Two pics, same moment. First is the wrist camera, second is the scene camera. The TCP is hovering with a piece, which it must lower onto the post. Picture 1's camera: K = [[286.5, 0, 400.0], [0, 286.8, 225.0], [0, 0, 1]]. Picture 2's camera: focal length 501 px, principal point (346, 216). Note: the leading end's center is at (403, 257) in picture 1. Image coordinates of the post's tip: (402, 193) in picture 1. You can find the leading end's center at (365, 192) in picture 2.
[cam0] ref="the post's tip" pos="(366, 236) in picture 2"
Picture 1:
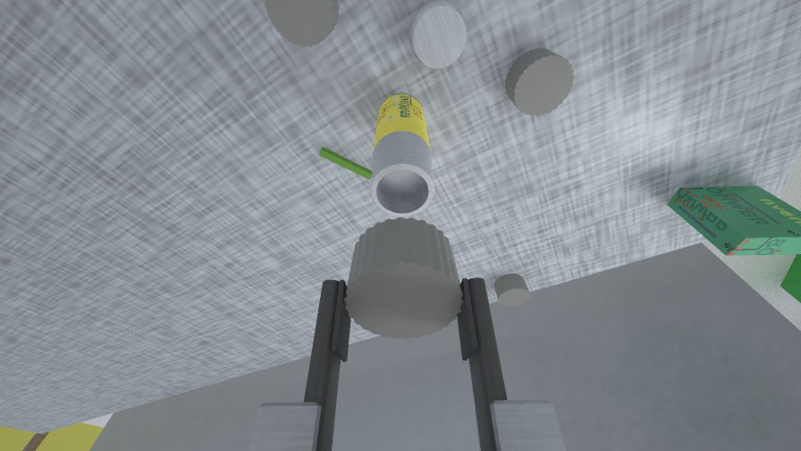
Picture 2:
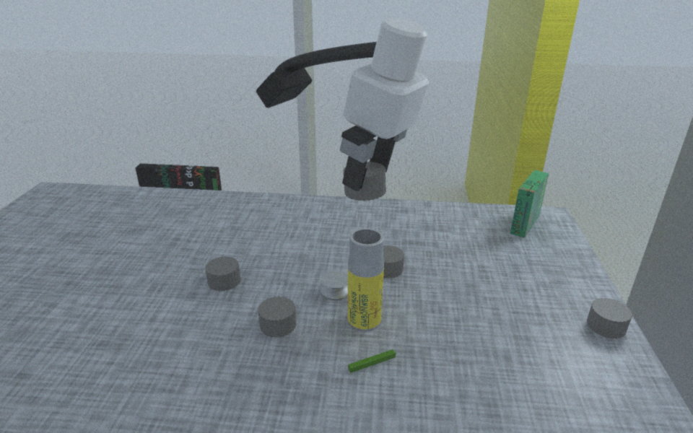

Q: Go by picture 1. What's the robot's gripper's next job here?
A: Tilt the piece's rear end 5° farther from the camera, pivoting on its leading end. Shift the piece 3 mm farther from the camera. Then guide it straight on.
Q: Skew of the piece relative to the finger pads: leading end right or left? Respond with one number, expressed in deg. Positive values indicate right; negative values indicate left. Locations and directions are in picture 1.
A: 0
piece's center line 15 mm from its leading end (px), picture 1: (403, 282)
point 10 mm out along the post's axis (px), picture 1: (402, 202)
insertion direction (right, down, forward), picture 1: [-0.01, -0.66, 0.75]
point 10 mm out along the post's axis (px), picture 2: (366, 229)
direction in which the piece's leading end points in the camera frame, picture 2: [0.07, 0.89, 0.45]
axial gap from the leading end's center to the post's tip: 56 mm
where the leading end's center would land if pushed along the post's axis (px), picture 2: (364, 235)
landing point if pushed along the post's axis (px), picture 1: (401, 188)
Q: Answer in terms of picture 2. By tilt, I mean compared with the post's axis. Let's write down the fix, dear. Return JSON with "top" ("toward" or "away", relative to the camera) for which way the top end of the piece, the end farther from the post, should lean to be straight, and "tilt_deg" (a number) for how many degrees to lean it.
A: {"top": "toward", "tilt_deg": 2}
